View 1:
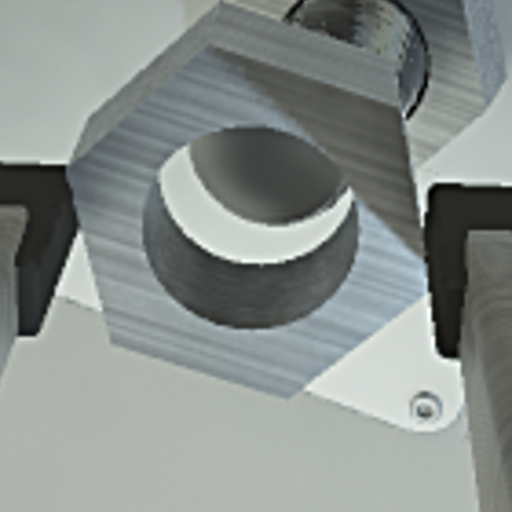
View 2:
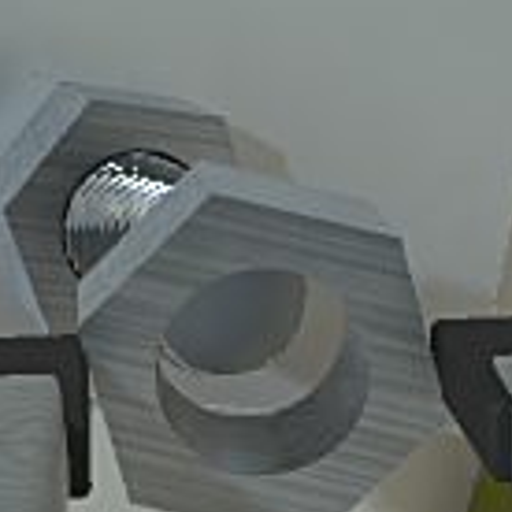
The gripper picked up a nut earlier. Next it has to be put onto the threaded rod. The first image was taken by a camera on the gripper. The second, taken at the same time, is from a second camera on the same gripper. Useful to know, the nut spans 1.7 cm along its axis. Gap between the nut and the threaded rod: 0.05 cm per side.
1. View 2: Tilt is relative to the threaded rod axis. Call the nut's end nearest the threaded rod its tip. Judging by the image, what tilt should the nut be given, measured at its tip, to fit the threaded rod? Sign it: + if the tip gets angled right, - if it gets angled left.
-15°
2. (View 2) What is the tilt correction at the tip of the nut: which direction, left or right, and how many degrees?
Left, 15°
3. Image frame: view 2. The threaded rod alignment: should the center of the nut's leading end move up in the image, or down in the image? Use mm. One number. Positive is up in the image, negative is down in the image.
+0.2
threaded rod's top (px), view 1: (267, 145)
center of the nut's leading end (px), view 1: (257, 171)
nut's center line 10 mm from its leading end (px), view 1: (253, 205)
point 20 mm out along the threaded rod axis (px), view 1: (208, 203)
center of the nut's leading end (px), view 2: (246, 322)
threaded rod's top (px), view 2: (231, 297)
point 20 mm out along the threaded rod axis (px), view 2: (300, 348)
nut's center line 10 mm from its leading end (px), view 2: (255, 351)
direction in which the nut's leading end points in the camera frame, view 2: [0.02, -0.18, 0.98]
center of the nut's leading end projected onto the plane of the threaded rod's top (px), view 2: (216, 300)
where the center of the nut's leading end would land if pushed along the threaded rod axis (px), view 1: (282, 146)
